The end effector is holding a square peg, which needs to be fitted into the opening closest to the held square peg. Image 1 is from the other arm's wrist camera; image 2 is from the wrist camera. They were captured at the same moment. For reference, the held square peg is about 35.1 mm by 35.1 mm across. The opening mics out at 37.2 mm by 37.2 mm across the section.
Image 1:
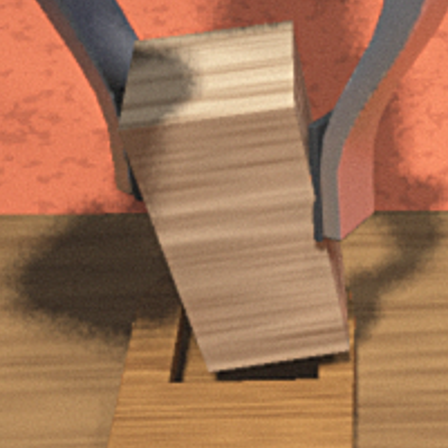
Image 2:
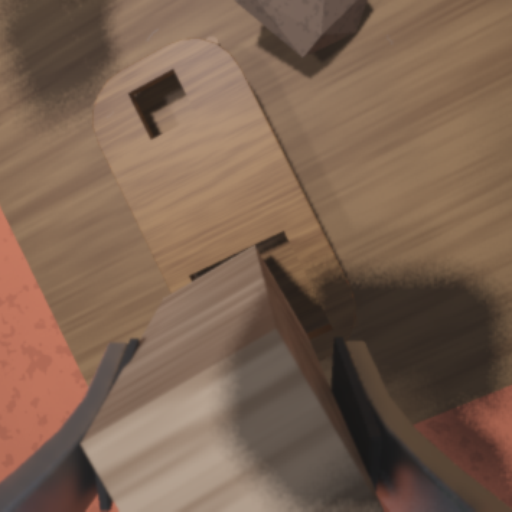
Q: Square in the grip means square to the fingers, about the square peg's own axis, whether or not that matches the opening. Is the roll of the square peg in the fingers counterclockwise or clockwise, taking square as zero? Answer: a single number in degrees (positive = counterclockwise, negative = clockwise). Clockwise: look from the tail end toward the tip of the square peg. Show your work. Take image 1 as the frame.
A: Across its tip, its midline runs from [211, 322] to [346, 302]
Square in the fingers, that would run from [222, 297] to [338, 327]
So it's rolled about 30° counterclockwise
Final answer: +30

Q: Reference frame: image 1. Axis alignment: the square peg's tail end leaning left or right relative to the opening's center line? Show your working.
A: Tip at [279, 311]
50 mm back along its center line: [235, 158]
If it were straight, that would be at [262, 159]
The difference has a component of 27.6 px left
At about 4.49 px/mm, that's 27.6 / 4.49 = 6.1 mm
Its tail end leans asin(6.1 / 50) = 7° that way, so its tip points right
Final answer: left

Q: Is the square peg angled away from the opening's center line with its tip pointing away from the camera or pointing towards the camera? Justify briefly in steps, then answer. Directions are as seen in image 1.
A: If it were straight, the square peg would be seen about 44° from end-on
It's seen about 47° from end-on
Its tail end leans 47 - 44 = 3° away from the camera, so its tip points towards the camera
Final answer: towards

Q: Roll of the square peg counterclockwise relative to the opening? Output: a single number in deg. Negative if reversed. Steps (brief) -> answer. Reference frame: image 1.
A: Across its tip, its midline runs from [211, 322] to [346, 302]
Matched to the opening, that would run from [212, 318] to [346, 305]
So it's rolled about 4° counterclockwise
Final answer: +4

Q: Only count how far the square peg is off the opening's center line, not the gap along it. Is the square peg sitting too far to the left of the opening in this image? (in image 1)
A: No
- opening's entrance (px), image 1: [249, 327]
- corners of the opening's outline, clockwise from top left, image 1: [186, 279], [322, 278], [318, 379], [168, 382]
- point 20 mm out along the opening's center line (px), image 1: [242, 273]
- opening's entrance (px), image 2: [259, 302]
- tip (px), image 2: [235, 317]
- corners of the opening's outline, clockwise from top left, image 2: [188, 275], [283, 230], [333, 329], [235, 371]
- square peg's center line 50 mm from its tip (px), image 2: [235, 402]
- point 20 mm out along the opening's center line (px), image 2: [255, 326]
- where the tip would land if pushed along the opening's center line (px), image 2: [237, 310]
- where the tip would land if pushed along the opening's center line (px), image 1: [281, 328]
